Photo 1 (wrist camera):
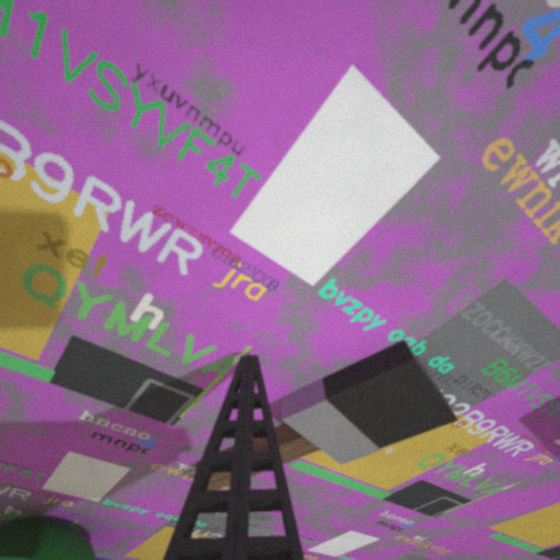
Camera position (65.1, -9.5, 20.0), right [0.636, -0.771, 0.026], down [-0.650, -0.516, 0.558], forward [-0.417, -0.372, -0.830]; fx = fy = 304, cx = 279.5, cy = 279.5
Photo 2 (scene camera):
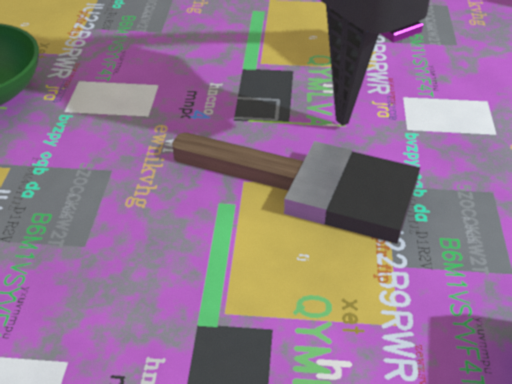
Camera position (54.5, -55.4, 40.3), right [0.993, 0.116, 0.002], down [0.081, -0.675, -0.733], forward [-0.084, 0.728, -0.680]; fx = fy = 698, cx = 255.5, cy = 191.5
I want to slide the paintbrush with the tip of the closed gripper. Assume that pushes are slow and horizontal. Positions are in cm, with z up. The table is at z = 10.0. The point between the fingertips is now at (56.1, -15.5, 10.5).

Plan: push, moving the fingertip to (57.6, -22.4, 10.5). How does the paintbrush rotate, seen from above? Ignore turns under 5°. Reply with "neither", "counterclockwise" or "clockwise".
clockwise

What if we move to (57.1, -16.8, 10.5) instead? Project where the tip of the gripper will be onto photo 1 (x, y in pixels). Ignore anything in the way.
(286, 359)
